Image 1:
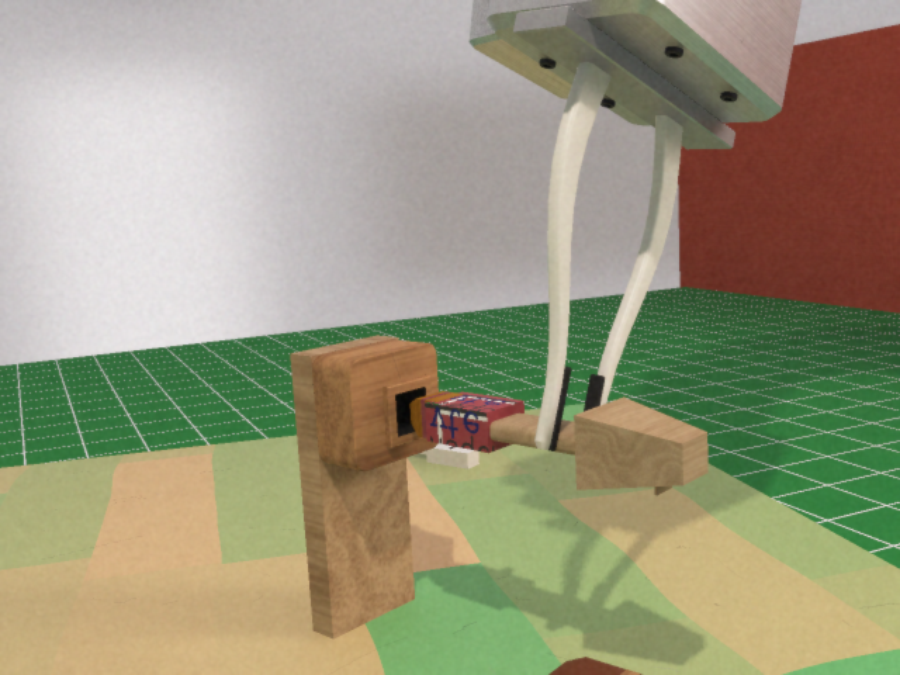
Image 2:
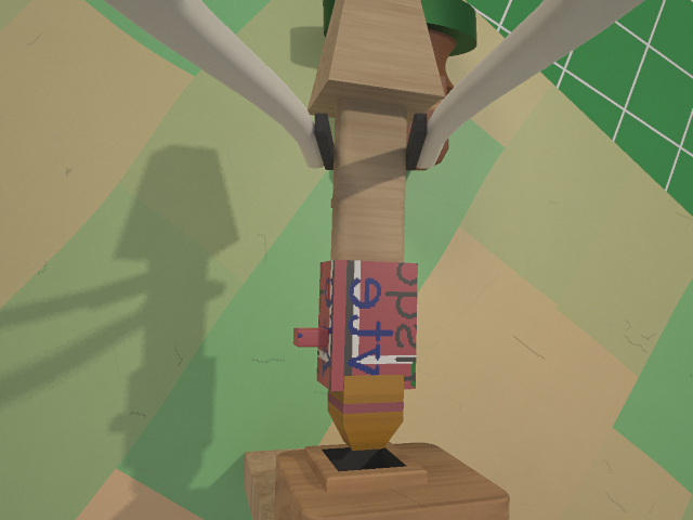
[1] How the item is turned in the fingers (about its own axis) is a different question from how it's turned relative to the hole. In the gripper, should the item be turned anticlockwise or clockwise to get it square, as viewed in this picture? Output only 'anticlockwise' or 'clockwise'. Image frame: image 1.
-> clockwise

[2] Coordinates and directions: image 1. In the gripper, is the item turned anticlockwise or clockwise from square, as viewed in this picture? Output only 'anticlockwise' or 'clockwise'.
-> anticlockwise

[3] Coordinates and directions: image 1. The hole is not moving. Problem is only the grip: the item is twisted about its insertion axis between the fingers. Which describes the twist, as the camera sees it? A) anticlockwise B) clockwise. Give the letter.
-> A
